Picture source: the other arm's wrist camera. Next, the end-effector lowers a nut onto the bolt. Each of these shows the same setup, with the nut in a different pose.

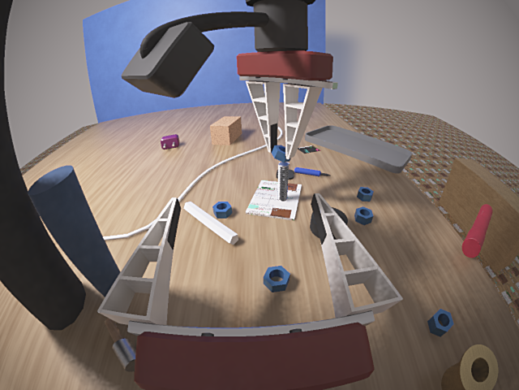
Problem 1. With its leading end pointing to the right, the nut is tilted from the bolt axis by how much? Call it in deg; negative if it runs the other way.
-21.5
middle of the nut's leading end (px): (280, 157)
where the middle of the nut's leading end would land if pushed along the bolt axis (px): (280, 163)

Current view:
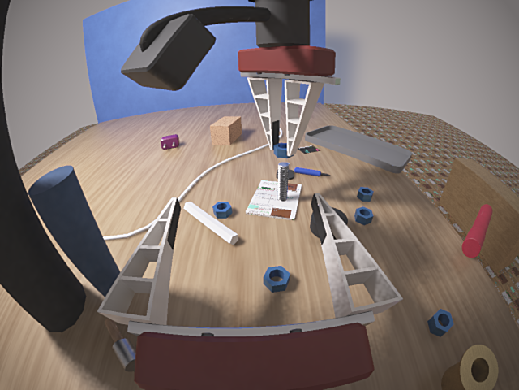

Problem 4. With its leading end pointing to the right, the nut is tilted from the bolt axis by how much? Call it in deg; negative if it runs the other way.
0.0
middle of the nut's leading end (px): (283, 154)
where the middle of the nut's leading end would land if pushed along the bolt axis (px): (283, 164)

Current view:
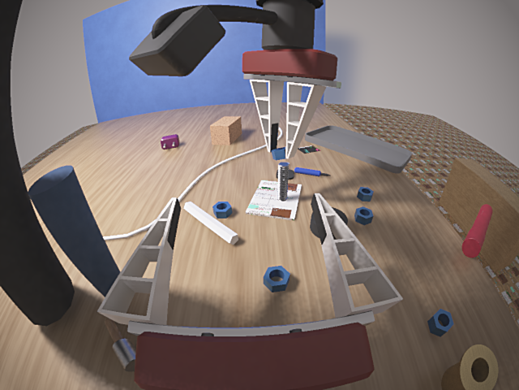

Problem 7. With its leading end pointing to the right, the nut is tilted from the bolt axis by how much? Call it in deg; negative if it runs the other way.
13.2
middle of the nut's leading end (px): (282, 157)
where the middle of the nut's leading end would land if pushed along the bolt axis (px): (282, 164)
